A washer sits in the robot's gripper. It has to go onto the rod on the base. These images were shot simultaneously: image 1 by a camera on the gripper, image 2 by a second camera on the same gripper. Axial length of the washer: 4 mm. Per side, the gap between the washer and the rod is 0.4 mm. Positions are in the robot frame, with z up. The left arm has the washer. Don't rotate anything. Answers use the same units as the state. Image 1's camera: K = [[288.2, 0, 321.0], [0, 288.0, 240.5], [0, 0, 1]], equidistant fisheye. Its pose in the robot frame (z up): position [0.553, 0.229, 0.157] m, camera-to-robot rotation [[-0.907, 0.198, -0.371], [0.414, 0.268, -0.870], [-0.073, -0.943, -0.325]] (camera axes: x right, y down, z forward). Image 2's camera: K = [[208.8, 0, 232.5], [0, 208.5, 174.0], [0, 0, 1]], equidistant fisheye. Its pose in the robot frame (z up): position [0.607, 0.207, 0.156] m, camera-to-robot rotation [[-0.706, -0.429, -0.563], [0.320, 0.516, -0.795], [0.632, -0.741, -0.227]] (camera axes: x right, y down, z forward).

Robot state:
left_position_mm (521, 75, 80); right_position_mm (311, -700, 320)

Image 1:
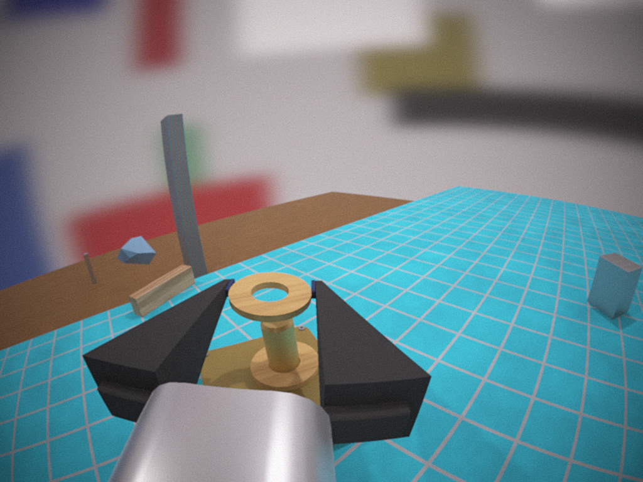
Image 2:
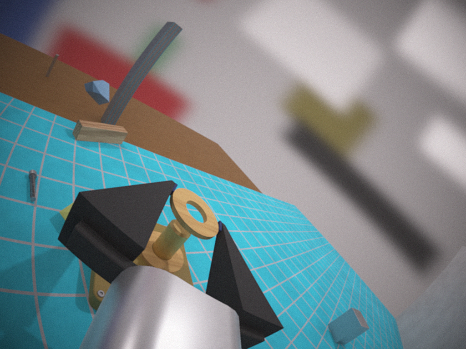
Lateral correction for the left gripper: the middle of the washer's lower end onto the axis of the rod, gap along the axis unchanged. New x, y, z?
(519, 71, 80)

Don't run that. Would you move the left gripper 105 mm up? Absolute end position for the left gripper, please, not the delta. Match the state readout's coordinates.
(521, 75, 185)
